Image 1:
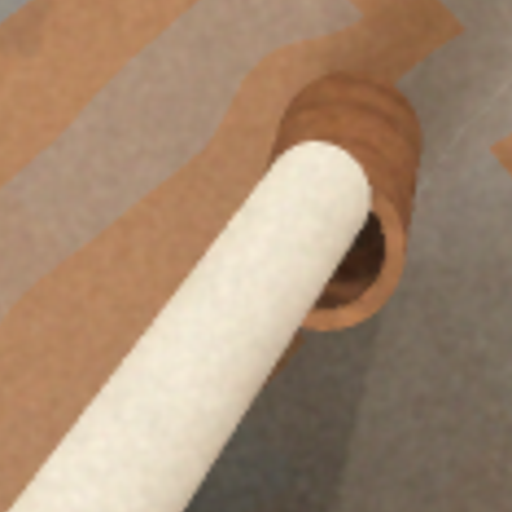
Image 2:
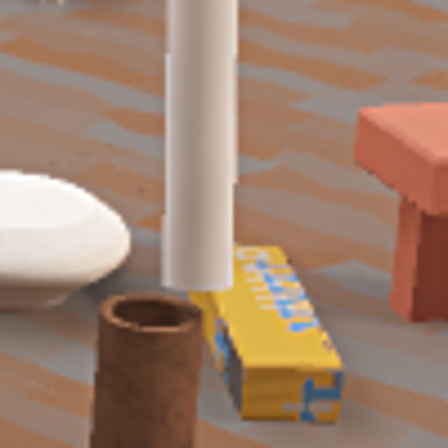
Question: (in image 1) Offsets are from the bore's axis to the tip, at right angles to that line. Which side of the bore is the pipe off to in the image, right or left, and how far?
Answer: Left, 2 mm
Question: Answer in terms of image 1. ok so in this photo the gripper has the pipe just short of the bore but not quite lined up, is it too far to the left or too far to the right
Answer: too far to the left
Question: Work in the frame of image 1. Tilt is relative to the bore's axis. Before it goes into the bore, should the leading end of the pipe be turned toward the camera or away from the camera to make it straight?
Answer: away
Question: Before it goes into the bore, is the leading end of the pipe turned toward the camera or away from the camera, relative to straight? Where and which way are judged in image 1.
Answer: toward
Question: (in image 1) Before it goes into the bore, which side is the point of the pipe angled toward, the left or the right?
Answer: It's angled toward the right.
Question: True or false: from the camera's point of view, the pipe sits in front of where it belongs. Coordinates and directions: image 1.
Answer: True
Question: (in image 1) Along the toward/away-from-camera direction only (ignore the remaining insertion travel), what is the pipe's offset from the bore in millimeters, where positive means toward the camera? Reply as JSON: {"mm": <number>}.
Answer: {"mm": 7}
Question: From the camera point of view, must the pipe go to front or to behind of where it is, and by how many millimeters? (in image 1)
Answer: To behind, 7 mm
